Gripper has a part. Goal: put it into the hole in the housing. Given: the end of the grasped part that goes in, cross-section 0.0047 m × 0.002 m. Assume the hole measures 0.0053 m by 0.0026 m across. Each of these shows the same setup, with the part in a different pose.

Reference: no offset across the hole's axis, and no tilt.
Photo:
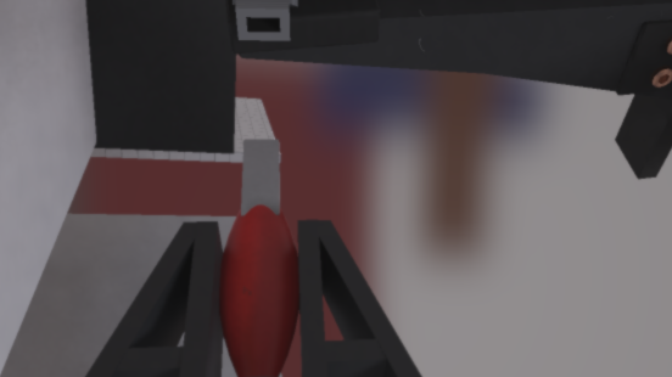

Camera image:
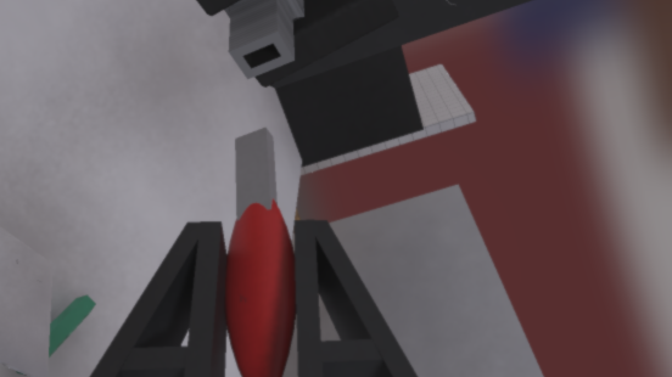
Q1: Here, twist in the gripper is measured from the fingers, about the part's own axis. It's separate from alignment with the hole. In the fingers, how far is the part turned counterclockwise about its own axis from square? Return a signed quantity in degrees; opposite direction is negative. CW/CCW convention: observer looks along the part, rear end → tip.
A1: 25
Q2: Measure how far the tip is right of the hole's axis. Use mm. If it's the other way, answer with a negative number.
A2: -1.1
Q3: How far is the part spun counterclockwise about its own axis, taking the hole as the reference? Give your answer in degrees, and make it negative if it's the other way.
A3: -1

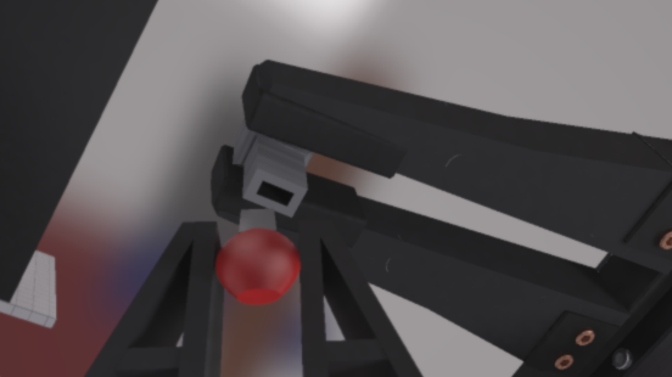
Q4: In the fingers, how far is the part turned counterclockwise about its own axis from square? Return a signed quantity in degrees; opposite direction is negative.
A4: 1
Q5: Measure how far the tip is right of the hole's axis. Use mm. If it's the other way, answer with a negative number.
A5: -2.6
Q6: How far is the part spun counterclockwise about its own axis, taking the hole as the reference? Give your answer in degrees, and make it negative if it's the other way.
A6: 27

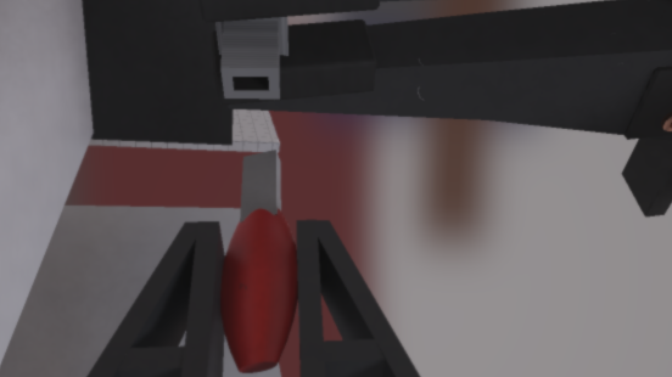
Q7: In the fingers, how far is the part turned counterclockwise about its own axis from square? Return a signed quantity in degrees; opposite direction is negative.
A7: 15
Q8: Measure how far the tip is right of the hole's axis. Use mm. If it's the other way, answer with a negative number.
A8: 1.8
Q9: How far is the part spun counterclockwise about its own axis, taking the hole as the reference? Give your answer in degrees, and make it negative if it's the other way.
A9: 14

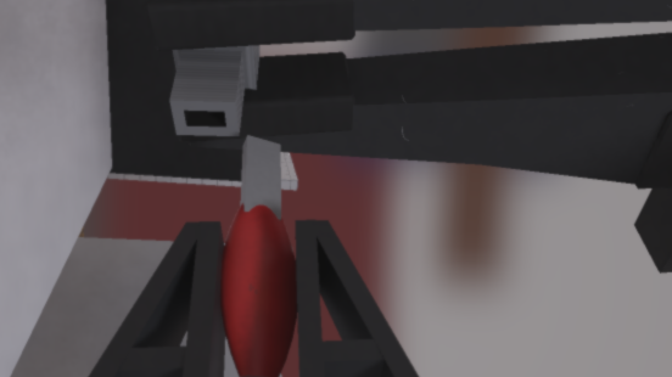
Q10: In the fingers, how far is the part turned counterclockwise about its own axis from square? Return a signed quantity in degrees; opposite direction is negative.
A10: -21
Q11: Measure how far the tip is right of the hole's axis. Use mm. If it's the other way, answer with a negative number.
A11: 7.7
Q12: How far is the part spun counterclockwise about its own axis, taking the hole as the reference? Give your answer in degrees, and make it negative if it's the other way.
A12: -21

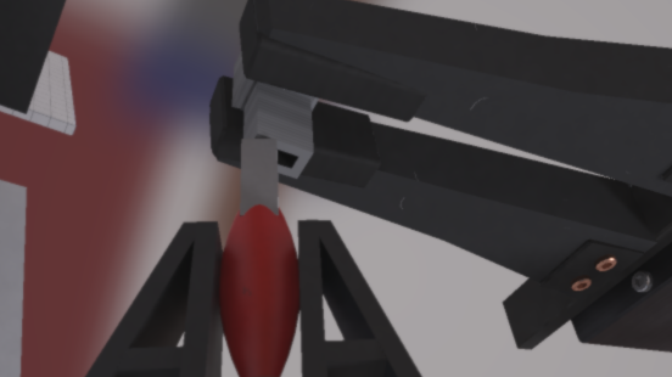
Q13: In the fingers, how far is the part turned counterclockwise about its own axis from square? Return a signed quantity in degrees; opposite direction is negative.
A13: 0
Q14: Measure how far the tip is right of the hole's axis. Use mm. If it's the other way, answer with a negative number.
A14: -2.5
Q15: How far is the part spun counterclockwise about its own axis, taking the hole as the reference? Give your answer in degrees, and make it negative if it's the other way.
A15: 25
